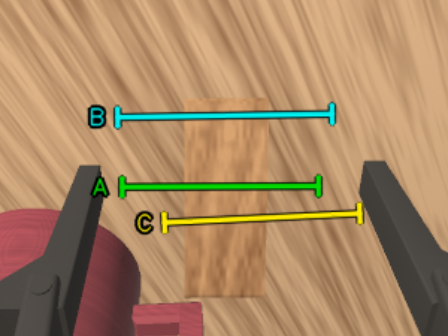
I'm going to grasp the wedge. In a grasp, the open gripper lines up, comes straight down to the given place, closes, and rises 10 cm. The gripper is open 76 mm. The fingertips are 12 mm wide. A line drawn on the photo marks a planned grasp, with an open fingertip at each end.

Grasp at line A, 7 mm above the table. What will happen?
It's held firmly, and lifts cleanly.
